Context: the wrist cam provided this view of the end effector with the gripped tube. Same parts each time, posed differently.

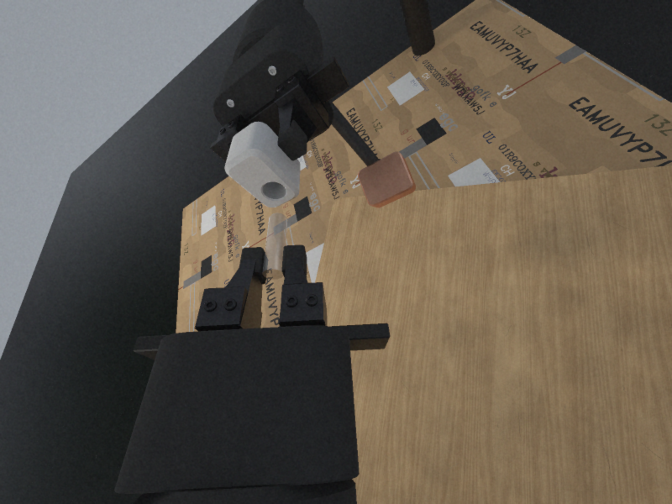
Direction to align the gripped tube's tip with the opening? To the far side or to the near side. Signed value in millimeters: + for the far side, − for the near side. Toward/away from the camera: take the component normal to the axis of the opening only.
-13.2
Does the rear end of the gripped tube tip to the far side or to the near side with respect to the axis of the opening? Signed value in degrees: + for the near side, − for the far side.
0
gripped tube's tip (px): (278, 218)
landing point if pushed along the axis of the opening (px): (279, 209)
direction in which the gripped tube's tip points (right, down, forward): [-0.04, -0.83, 0.56]

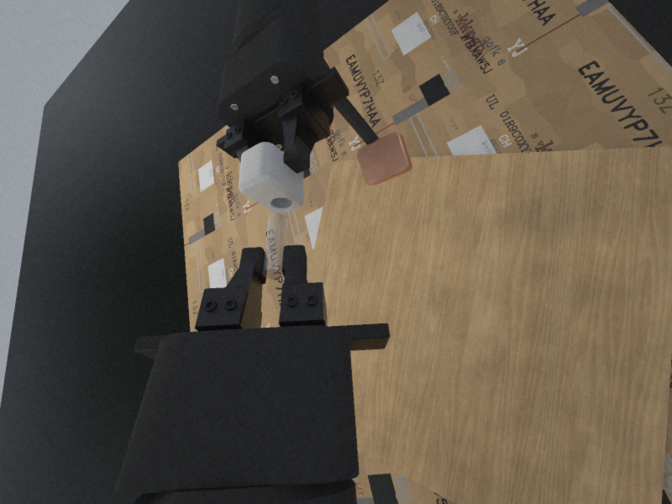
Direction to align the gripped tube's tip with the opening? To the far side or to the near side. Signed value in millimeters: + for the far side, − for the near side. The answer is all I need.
7.3
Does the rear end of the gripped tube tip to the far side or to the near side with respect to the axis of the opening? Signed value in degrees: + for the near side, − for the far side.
12
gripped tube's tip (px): (278, 218)
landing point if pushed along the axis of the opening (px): (279, 197)
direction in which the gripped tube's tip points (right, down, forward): [-0.04, -0.83, 0.56]

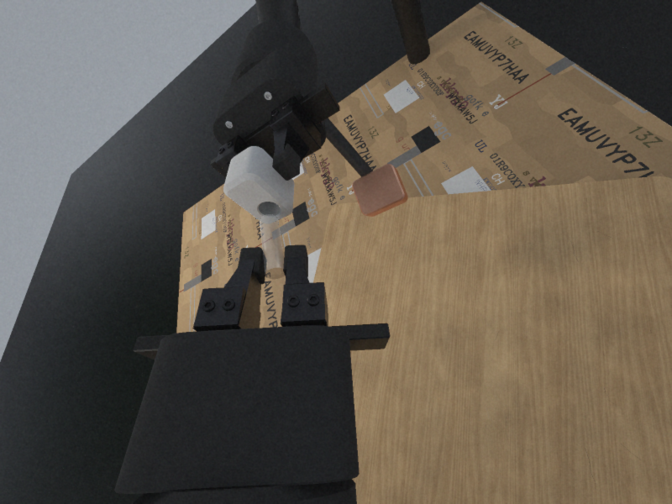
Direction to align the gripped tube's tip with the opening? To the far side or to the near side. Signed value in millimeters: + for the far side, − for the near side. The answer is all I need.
-0.4
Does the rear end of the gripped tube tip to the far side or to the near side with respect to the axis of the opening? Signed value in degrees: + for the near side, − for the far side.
4
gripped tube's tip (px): (268, 220)
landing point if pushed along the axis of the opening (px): (270, 210)
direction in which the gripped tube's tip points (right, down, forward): [-0.23, -0.79, 0.57]

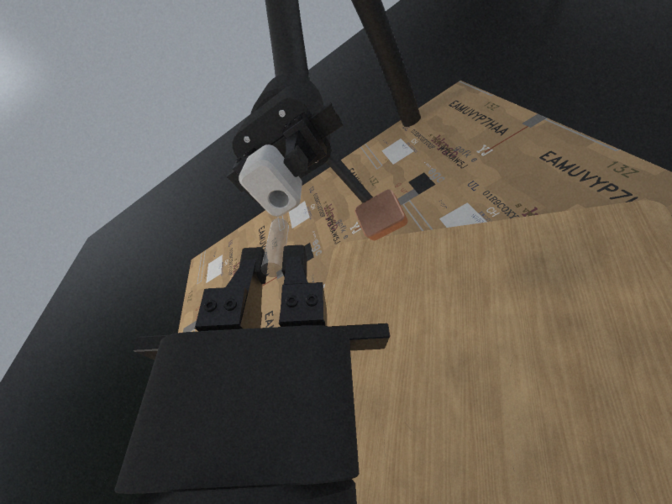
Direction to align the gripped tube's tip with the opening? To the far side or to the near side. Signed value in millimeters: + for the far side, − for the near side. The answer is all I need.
-2.6
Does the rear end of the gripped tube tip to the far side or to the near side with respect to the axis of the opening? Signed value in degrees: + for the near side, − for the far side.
0
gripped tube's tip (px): (280, 225)
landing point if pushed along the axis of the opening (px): (284, 204)
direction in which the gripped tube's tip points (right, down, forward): [-0.04, -0.68, 0.74]

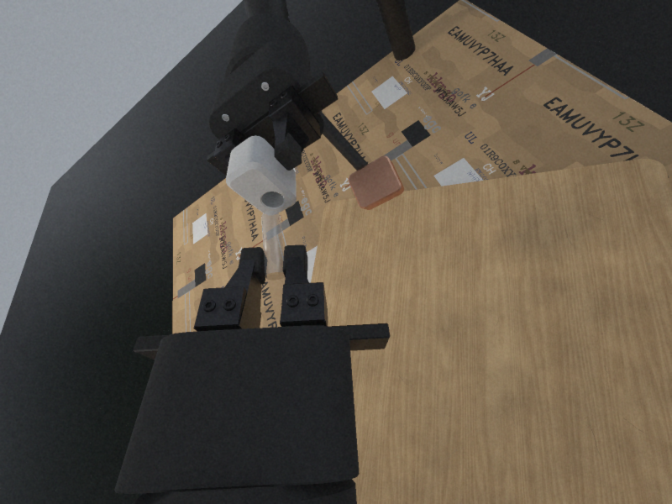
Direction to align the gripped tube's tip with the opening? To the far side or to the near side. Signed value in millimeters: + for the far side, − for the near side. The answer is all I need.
-1.5
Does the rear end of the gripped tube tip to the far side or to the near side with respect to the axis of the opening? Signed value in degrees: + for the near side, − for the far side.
-8
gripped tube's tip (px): (270, 215)
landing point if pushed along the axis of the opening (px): (271, 202)
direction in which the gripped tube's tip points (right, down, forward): [-0.17, -0.89, 0.42]

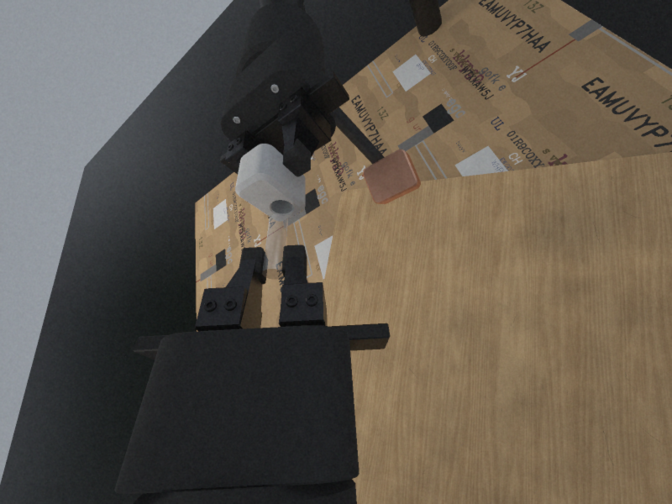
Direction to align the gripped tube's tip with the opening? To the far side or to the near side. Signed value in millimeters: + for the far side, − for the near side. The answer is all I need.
-1.5
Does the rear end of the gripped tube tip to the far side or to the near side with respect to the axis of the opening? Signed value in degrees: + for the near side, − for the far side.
4
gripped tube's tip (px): (278, 218)
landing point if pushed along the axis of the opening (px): (279, 209)
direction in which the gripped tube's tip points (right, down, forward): [-0.04, -0.82, 0.57]

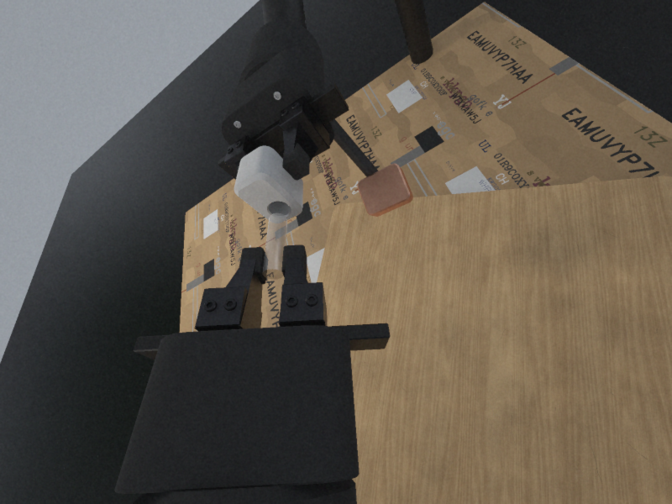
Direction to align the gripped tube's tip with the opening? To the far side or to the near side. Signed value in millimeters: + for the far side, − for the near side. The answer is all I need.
0.0
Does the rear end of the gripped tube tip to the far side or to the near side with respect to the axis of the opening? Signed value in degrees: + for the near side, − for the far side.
0
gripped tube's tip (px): (278, 218)
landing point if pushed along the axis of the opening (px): (279, 209)
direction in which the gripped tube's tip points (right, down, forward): [-0.04, -0.83, 0.56]

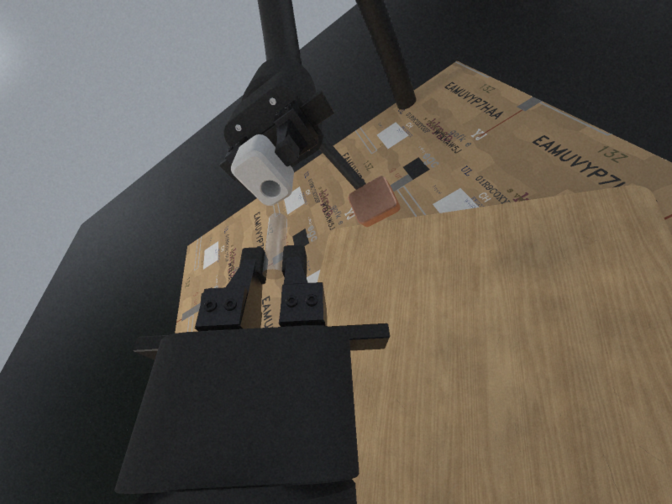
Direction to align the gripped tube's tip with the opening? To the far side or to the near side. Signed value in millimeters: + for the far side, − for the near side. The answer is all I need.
2.7
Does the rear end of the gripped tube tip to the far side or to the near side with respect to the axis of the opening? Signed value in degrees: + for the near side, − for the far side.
-10
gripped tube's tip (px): (278, 218)
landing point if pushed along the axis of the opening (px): (282, 188)
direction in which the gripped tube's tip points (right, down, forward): [-0.04, -0.83, 0.56]
